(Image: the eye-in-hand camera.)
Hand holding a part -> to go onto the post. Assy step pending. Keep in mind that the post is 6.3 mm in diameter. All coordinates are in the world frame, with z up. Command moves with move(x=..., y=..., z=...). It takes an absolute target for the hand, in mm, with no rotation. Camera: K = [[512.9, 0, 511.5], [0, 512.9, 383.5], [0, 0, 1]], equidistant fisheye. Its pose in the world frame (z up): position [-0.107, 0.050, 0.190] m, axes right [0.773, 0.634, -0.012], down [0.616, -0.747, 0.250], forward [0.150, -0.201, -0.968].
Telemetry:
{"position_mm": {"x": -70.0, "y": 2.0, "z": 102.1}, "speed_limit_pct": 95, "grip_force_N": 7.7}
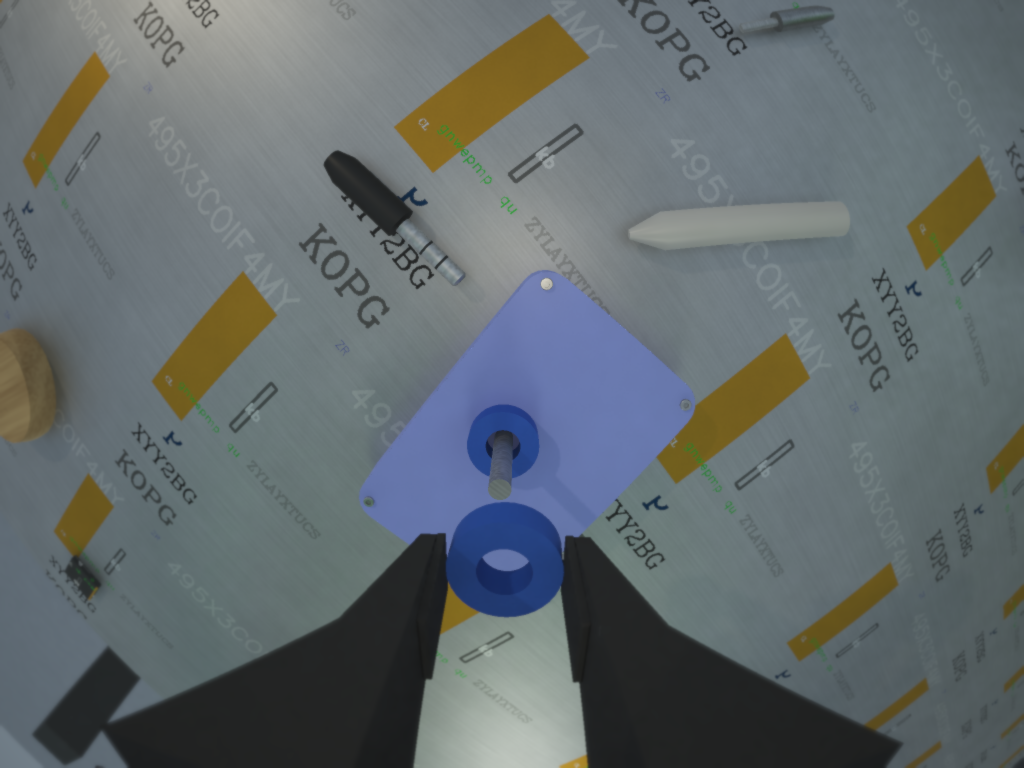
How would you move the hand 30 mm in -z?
move(x=-70.0, y=2.0, z=72.1)

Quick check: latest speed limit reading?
95%

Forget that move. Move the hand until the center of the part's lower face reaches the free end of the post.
move(x=-71.7, y=0.1, z=71.8)
